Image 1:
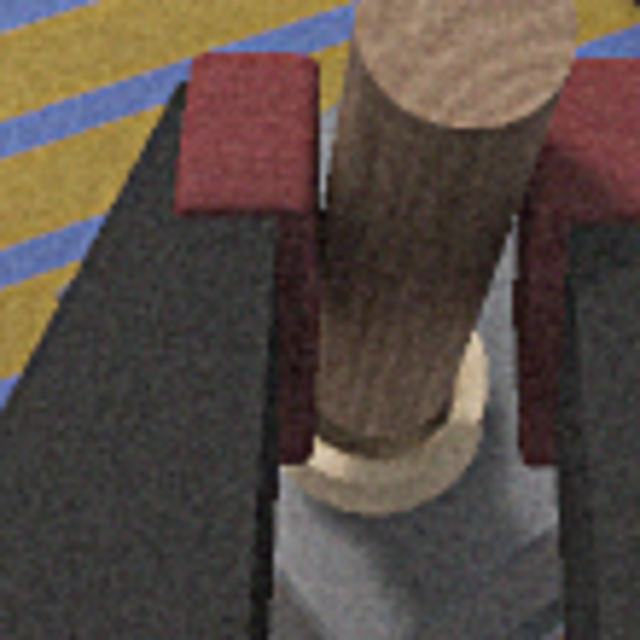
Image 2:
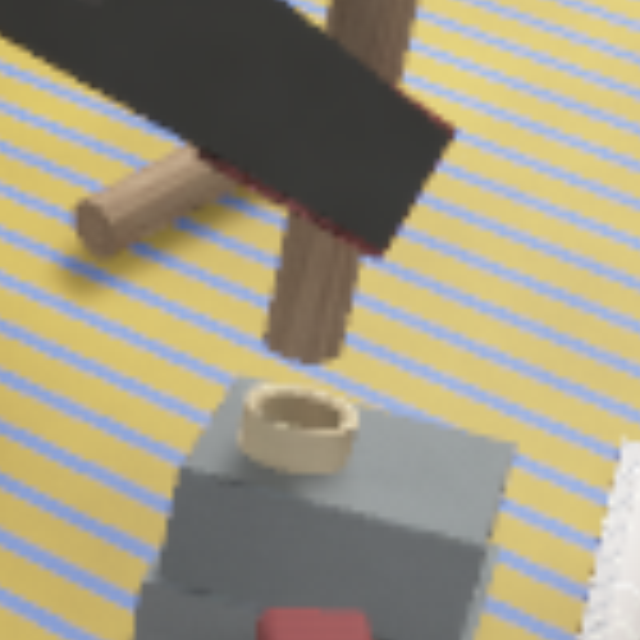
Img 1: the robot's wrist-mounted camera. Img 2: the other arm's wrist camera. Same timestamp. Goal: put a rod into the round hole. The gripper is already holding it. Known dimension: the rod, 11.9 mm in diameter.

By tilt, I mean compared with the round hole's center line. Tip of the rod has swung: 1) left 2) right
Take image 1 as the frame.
1
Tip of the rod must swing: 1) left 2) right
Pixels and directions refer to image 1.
2
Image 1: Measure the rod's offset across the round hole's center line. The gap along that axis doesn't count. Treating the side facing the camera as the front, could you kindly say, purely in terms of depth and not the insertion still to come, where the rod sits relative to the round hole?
In front of it
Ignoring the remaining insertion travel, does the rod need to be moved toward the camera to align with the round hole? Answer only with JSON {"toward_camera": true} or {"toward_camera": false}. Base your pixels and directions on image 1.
{"toward_camera": false}
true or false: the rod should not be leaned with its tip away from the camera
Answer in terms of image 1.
true
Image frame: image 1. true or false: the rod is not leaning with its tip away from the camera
false
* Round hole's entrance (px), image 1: (374, 375)
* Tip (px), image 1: (377, 358)
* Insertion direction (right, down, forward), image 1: [-0.01, 0.48, 0.88]
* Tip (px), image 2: (302, 343)
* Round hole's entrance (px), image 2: (302, 408)
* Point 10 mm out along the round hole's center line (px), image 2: (316, 348)
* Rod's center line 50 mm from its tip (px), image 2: (368, 25)
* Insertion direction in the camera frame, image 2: [-0.12, 0.85, 0.51]
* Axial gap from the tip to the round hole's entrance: 11 mm
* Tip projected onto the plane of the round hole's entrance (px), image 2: (287, 411)
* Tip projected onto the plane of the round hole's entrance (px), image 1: (377, 415)
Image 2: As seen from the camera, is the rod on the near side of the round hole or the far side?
near
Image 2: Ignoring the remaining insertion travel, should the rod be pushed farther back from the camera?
Yes.
